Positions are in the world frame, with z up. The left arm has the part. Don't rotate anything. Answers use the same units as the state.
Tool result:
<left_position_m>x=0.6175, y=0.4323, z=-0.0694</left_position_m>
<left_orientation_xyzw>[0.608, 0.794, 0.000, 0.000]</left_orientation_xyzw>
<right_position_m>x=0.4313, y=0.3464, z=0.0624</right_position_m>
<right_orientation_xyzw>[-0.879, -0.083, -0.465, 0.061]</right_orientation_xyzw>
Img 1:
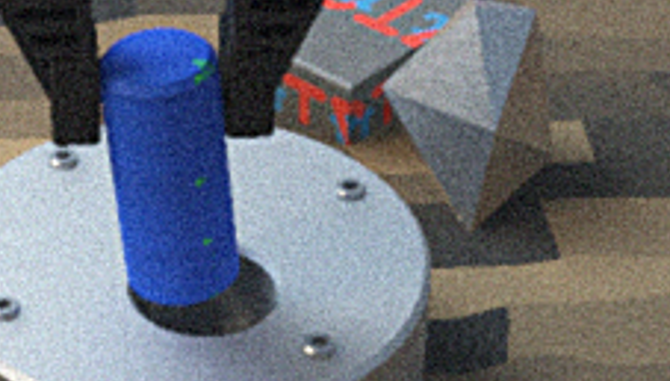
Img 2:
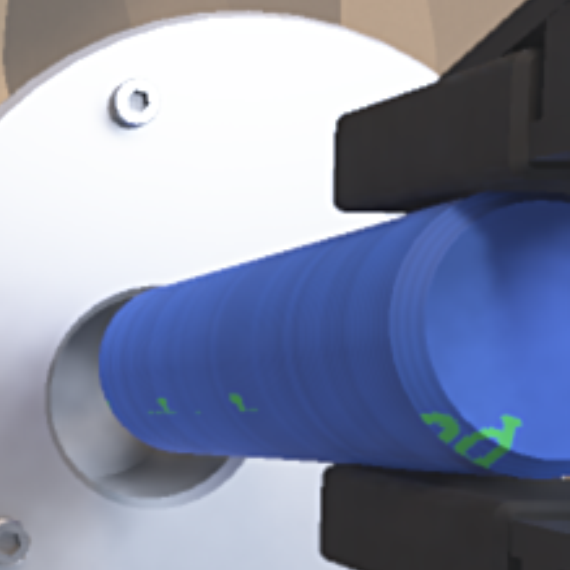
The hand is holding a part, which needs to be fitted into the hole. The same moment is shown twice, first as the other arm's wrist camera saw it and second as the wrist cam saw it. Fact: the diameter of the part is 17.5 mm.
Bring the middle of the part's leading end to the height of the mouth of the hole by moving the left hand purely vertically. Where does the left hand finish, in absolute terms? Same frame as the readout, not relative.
x=0.6175, y=0.4323, z=-0.0714
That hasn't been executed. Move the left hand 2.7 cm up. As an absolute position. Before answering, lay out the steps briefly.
Now at x=0.6175, y=0.4323, z=-0.0694
Move by x=0.0000, y=0.0000, z=0.0270
x: 0.6175 + 0.0000 = 0.6175
y: 0.4323 + 0.0000 = 0.4323
z: -0.0694 + 0.0270 = -0.0424
=> x=0.6175, y=0.4323, z=-0.0424
